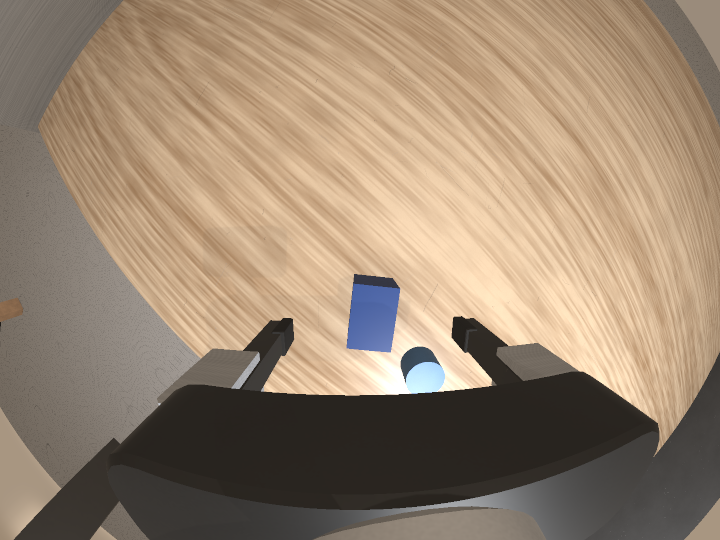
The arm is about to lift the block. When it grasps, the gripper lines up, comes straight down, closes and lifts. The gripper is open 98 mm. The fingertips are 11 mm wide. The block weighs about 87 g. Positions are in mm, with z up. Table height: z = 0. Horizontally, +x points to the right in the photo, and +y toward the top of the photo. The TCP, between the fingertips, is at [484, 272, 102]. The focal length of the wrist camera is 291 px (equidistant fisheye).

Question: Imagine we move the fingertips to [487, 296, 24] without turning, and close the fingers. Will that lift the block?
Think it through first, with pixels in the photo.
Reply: Open fingertips: [314, 272] and [428, 272]
Their height above the table: 24 mm
Way in: clear.
The fingers overlap it by 25 mm from their tips.
They only catch its edge, so the first finger pushes it aside.
Answer: No.

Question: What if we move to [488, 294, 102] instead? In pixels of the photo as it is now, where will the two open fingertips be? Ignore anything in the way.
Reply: [298, 294] and [460, 293]

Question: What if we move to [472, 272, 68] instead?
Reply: [286, 313] and [421, 312]

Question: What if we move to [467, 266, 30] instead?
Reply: [291, 307] and [405, 307]

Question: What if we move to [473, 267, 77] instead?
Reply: [285, 323] and [424, 323]
